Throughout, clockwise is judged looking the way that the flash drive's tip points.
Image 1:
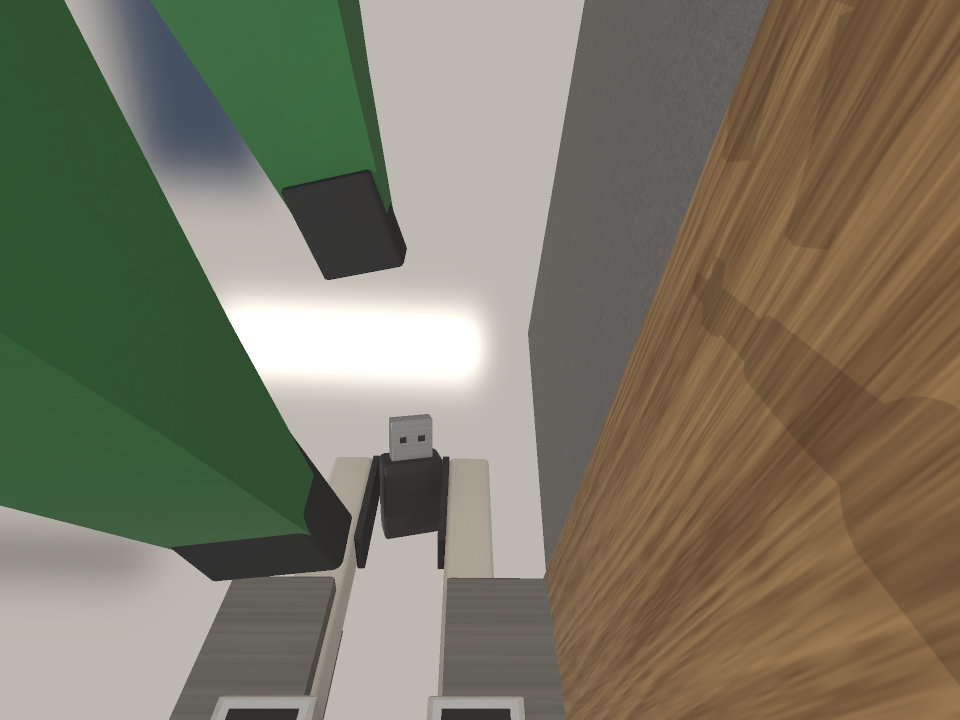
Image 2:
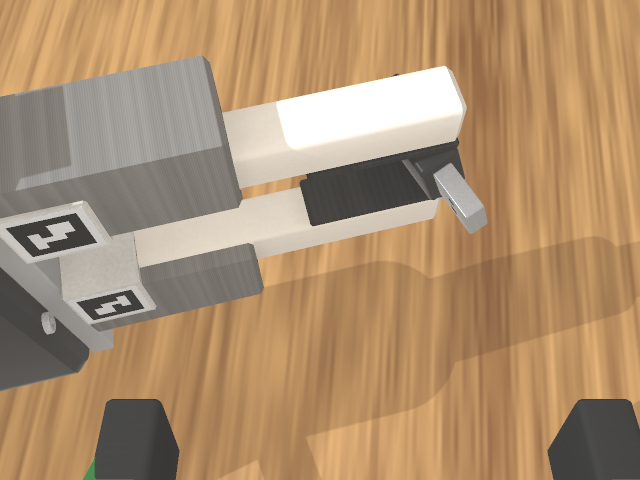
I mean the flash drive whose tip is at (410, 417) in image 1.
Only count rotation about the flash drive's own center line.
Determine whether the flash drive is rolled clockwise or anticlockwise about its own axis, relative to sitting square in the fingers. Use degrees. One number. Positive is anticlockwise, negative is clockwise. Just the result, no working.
-18
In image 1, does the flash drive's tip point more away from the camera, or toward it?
toward
